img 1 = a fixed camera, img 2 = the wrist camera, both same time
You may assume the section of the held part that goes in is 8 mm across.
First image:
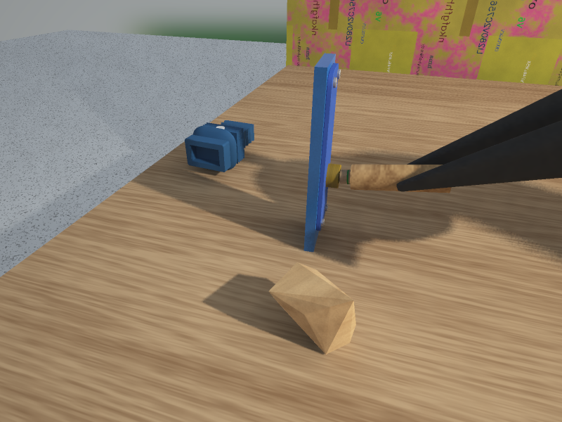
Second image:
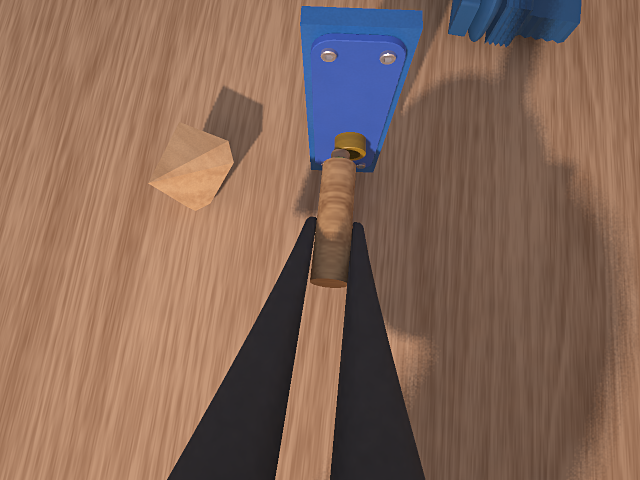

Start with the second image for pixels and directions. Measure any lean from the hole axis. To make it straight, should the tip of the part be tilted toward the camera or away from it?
The tip should be tilted 8° toward the camera.
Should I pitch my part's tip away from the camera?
No.
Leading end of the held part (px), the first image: [340, 176]
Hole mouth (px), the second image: [349, 154]
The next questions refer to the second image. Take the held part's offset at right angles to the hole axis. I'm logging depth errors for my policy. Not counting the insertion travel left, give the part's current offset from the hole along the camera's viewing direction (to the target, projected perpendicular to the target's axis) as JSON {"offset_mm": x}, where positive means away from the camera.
{"offset_mm": -2.2}
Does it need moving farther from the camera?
Yes.
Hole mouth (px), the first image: [339, 176]
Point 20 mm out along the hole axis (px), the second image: [348, 198]
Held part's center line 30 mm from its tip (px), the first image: [396, 177]
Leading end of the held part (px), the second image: [340, 153]
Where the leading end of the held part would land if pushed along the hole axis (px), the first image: [339, 176]
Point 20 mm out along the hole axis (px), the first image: [375, 180]
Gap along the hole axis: 0.7 mm
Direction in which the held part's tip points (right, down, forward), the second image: [0.09, -0.94, 0.33]
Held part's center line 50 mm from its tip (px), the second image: [330, 266]
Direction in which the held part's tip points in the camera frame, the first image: [-0.95, -0.04, 0.29]
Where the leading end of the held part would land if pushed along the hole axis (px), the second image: [340, 152]
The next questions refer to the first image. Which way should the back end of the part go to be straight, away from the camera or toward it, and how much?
Away from the camera, 6 degrees.
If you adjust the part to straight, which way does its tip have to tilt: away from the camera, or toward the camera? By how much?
Toward the camera, 6 degrees
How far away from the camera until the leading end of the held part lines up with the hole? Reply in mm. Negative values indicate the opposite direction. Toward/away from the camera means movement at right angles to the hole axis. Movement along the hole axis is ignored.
4.6
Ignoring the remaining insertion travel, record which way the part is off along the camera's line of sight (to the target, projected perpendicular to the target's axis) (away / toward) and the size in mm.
Toward, 4.6 mm
